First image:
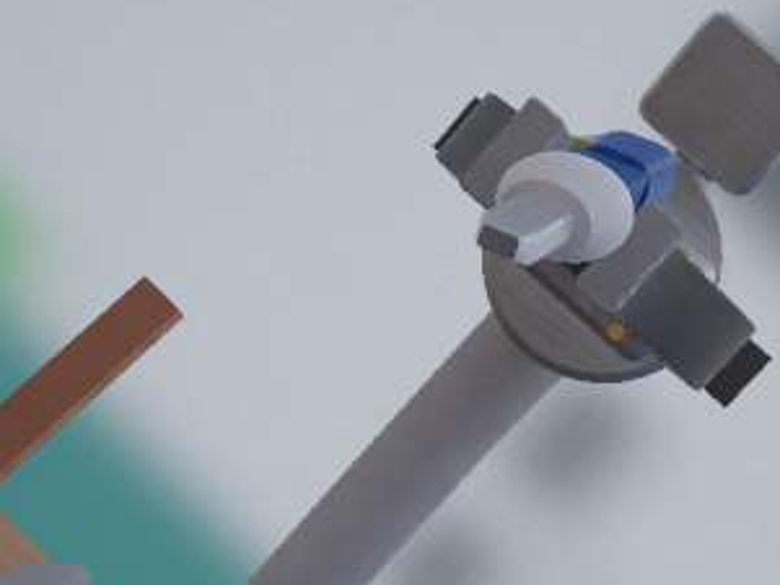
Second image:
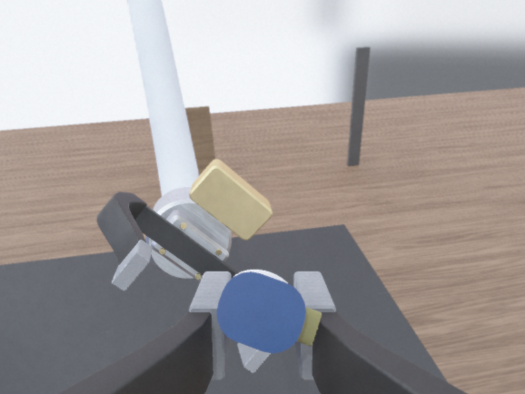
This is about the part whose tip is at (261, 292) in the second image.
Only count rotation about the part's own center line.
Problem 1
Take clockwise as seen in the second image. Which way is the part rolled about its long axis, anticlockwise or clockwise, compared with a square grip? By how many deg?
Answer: clockwise, 20 degrees
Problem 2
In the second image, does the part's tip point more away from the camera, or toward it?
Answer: away
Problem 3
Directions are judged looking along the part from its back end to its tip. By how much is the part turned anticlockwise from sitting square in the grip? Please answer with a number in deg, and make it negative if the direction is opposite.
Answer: -20
